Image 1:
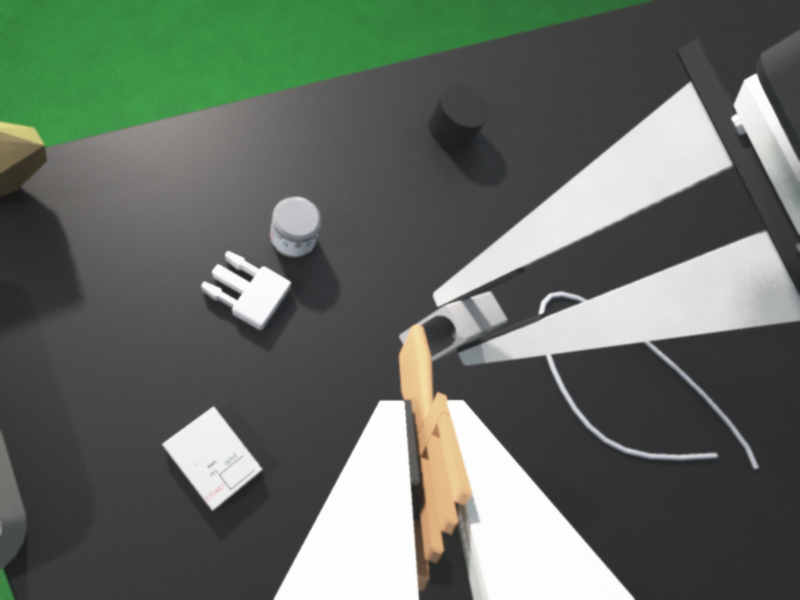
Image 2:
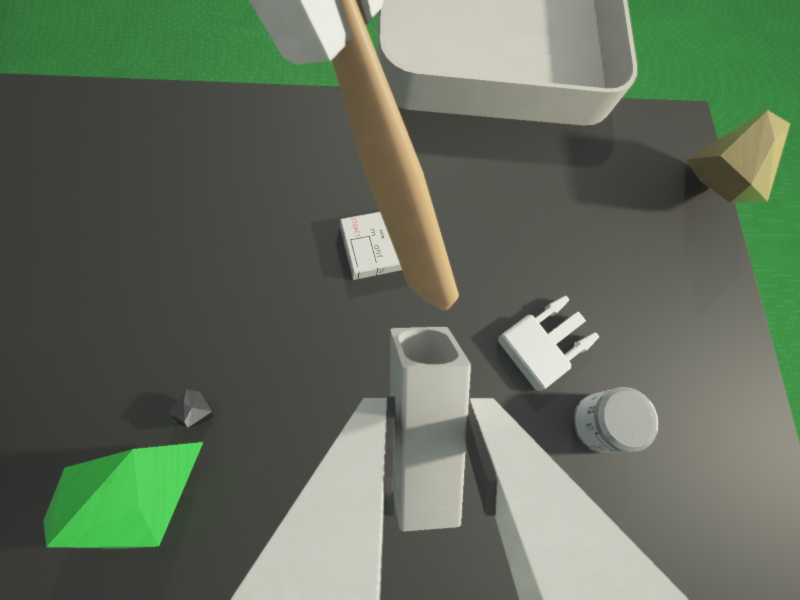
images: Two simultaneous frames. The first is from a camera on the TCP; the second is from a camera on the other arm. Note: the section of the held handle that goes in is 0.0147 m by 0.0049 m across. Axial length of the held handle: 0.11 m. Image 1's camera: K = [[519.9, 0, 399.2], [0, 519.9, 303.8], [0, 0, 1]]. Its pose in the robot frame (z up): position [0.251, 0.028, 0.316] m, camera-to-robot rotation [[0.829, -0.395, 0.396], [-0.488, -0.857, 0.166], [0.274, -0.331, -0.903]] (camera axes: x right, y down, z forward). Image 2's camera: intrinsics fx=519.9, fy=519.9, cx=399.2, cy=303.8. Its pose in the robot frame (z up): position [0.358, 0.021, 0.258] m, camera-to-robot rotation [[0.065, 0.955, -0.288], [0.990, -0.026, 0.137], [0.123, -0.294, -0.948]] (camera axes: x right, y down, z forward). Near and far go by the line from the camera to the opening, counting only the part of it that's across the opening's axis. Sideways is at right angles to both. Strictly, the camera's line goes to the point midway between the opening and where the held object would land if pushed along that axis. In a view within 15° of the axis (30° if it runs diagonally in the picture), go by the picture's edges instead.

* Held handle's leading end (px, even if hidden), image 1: [411, 340]
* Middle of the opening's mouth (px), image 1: [431, 337]
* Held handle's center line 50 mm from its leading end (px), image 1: [419, 393]
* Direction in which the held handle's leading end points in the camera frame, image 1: [-0.02, -0.21, 0.98]
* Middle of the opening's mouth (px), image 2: [427, 345]
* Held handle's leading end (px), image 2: [436, 300]
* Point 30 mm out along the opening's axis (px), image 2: [431, 217]
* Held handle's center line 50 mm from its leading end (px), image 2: [367, 98]
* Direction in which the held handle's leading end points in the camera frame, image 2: [0.28, 0.66, 0.69]
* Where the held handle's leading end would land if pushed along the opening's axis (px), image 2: [434, 342]
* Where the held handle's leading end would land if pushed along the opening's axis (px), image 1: [425, 335]
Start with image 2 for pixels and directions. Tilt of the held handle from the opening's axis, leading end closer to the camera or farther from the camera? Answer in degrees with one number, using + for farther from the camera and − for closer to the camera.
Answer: 30
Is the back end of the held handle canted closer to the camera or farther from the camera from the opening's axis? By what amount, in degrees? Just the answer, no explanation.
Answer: Closer, 30°
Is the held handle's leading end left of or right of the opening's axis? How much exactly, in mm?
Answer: Right, 2 mm
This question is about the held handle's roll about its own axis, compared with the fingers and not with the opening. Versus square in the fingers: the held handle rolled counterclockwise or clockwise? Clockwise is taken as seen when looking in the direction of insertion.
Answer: Clockwise
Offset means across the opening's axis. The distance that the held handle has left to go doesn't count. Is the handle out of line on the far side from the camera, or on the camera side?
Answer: On the far side from the camera, 2 mm.
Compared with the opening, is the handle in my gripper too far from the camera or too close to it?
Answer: It's too far from the camera.
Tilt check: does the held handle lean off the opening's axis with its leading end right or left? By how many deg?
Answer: Right, 15°
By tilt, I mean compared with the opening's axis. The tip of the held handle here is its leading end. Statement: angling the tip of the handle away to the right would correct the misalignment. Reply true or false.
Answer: false
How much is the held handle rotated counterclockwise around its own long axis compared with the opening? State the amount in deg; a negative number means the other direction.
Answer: 32
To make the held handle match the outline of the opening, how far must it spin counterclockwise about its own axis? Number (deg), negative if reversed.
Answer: -32
